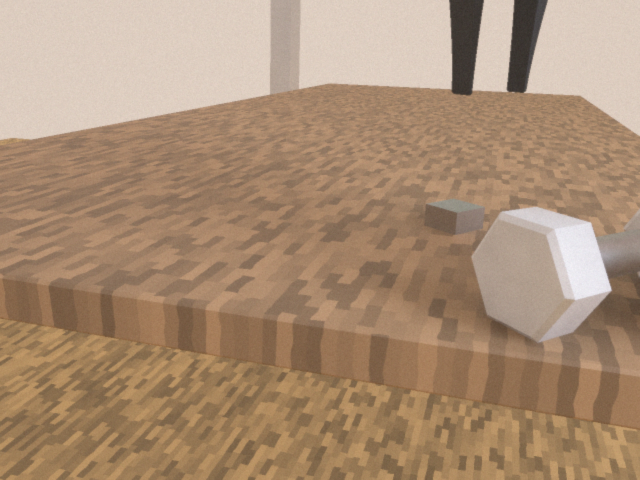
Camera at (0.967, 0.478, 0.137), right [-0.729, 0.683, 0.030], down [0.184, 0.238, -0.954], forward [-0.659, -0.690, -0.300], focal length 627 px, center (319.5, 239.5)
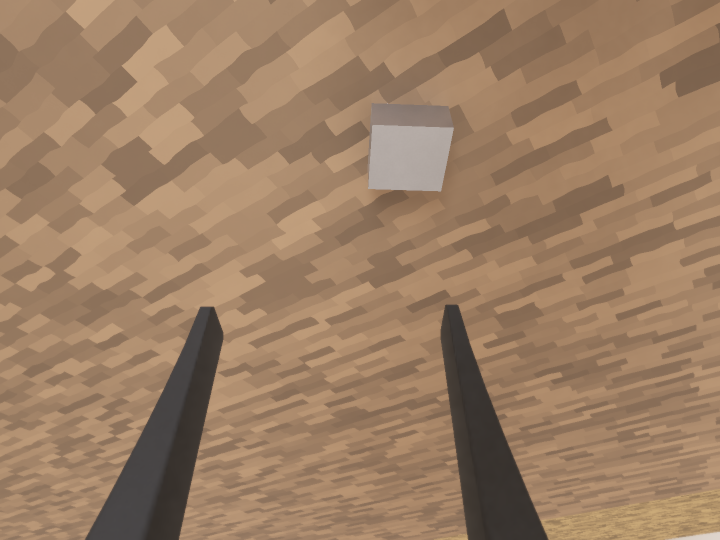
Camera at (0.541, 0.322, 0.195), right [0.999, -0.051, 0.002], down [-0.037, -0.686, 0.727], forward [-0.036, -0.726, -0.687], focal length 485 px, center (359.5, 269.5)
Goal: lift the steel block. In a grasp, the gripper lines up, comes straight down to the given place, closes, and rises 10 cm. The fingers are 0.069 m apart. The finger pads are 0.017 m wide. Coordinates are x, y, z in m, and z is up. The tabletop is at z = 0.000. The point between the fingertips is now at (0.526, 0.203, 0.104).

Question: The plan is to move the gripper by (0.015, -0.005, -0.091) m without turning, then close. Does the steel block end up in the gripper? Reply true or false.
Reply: true

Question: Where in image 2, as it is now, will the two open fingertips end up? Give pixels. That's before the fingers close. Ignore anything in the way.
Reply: (295, 163) and (450, 162)

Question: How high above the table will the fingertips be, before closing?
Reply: 0.013 m

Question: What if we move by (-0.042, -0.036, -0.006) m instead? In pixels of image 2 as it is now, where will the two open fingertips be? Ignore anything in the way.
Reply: (136, 371) and (320, 369)

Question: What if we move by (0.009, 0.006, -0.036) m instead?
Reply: (260, 225) and (458, 223)

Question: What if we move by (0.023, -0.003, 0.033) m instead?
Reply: (282, 422) and (543, 421)

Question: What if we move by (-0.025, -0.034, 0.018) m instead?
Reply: (160, 426) and (365, 425)

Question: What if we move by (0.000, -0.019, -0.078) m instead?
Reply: (264, 206) and (418, 205)

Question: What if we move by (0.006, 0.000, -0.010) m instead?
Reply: (242, 294) and (456, 292)

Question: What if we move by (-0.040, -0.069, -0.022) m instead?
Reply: (179, 377) and (334, 376)
